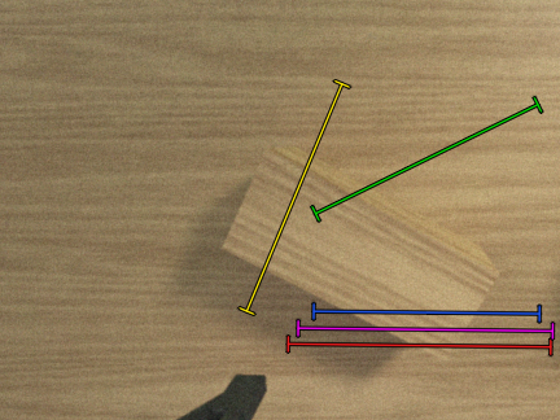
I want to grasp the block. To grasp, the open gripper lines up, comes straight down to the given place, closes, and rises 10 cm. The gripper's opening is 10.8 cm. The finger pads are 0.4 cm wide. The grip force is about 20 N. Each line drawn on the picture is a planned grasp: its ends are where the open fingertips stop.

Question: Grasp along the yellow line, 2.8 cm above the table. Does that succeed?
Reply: Yes.
